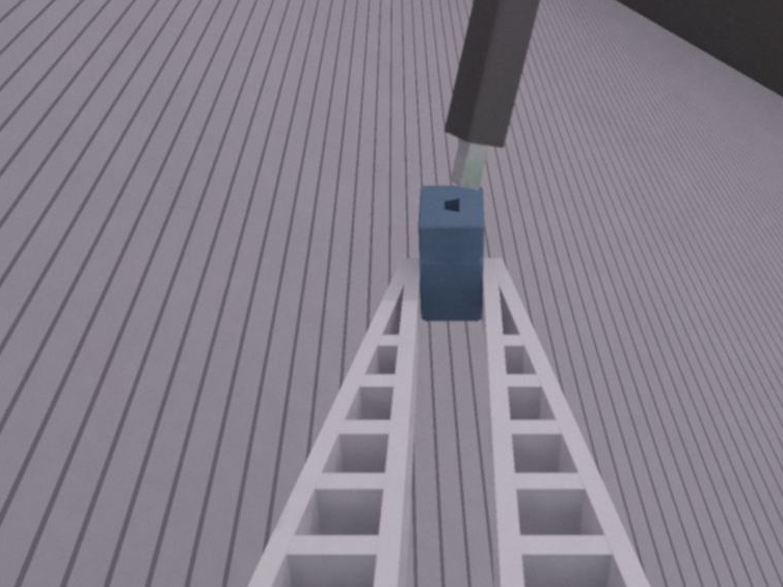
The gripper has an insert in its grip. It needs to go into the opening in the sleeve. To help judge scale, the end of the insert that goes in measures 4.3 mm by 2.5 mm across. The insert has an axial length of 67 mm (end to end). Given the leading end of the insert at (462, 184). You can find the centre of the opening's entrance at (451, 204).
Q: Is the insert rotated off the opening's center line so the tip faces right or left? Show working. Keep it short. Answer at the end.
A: Tip at (462, 184)
20 mm back along its center line: (498, 32)
If it were straight, that would be at (463, 41)
The difference has a component of 36.7 px right
At about 8.17 px/mm, that's 36.7 / 8.17 = 4.5 mm
Its back end leans asin(4.5 / 20) = 13° that way, so its tip points left
So: left
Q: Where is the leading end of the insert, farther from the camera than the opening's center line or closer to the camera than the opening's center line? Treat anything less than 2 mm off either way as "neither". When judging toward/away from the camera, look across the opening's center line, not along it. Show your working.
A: Tip at (462, 184), opening at (451, 204)
Gap along the axis ≈ 27.4 mm
Pushed straight in, it lands at (461, 337)
Its miss has a component of 131.8 px closer to the camera
Scale that way ≈ 3.58 px/mm
Offset = 131.8 / 3.58 = 36.8 mm
So: closer
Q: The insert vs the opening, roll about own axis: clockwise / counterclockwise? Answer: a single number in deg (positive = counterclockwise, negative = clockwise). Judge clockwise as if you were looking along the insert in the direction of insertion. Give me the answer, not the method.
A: 27
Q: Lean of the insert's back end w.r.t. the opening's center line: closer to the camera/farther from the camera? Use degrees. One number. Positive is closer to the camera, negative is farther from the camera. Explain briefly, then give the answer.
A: If it were straight, the insert would be seen about 58° from end-on
It's seen about 80° from end-on
Its back end leans 80 - 58 = 22° farther from the camera, so its tip points closer to the camera
So: -22
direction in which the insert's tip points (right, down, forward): [-0.22, 0.94, 0.26]
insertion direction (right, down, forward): [0.00, 0.80, 0.59]
